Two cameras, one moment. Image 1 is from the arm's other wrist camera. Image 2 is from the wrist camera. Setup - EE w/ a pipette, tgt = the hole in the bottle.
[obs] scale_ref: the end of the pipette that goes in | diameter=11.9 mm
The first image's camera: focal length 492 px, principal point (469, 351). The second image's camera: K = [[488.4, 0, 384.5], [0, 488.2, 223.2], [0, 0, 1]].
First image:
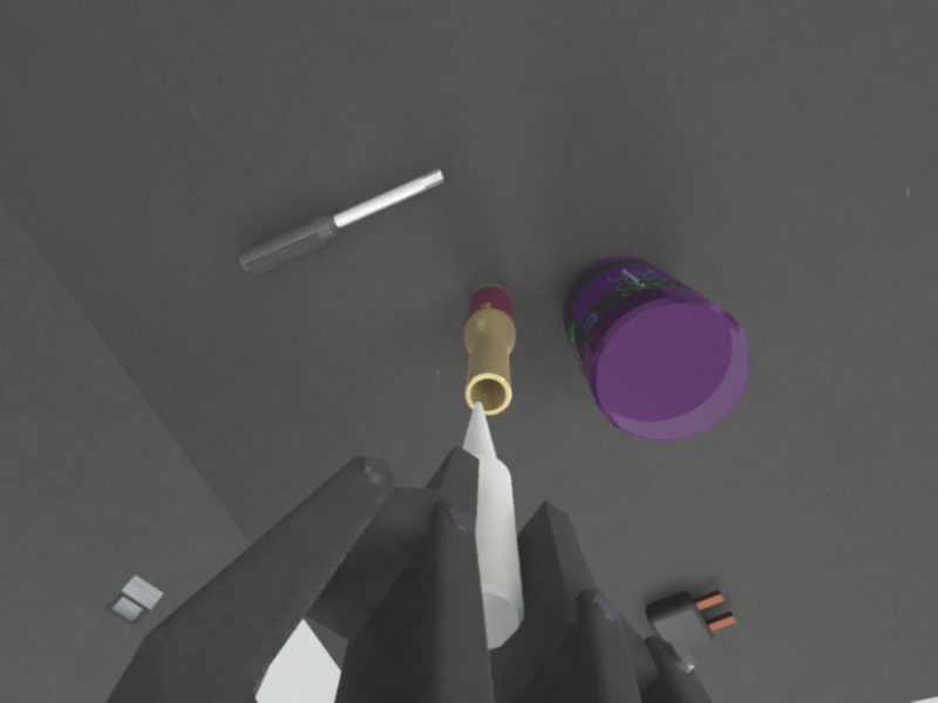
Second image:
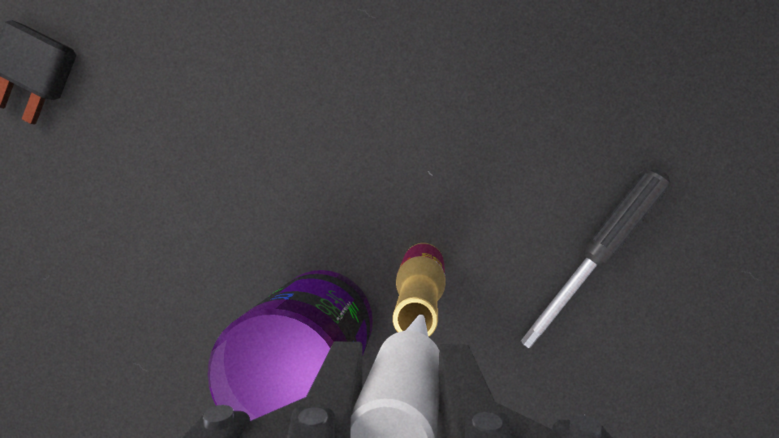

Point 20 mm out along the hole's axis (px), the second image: (412, 338)
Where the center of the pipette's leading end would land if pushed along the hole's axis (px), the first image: (478, 397)
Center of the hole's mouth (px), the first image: (488, 394)
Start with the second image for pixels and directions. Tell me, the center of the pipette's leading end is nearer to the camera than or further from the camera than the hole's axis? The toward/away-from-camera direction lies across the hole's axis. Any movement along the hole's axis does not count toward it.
Nearer
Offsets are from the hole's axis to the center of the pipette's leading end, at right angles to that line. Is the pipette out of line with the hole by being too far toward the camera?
Yes
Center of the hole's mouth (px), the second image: (415, 319)
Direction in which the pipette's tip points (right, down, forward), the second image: [0.14, -0.09, 0.99]
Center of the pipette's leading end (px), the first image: (478, 405)
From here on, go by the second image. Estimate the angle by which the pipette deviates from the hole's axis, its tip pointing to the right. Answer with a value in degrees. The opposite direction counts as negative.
2
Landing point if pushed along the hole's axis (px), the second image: (421, 313)
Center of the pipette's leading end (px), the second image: (421, 318)
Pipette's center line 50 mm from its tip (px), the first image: (478, 506)
